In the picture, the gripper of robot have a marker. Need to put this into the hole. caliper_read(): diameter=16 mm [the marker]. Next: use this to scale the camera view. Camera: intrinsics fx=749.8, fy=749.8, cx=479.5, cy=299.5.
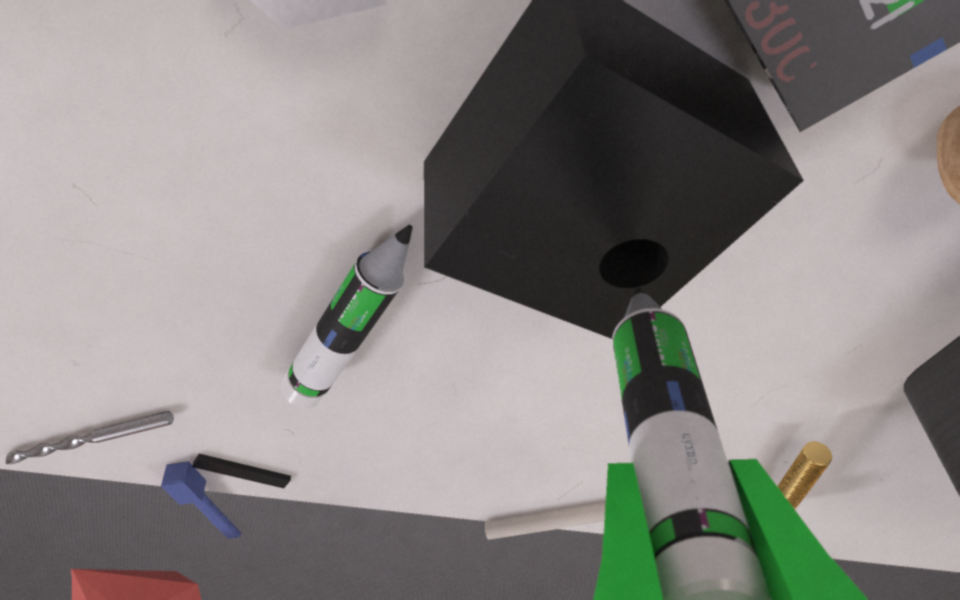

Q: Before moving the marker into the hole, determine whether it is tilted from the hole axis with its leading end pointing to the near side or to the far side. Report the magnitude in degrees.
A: far side, 17 degrees
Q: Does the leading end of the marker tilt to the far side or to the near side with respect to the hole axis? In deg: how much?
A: far side, 17 degrees
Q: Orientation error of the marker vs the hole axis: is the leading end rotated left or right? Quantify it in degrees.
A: right, 1 degree
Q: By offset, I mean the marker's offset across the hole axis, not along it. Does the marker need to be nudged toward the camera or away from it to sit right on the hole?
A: Toward it
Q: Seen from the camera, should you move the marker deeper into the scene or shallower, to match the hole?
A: Shallower
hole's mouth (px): (633, 264)
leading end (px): (638, 290)
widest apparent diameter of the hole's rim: 71 px
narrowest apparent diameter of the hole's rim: 47 px
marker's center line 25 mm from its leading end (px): (652, 350)
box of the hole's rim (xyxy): [599, 239, 668, 288]
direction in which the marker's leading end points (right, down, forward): [0.06, -0.52, 0.85]
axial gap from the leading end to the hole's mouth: 8 mm
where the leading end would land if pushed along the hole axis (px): (631, 267)
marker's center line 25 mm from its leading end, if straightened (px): (660, 374)
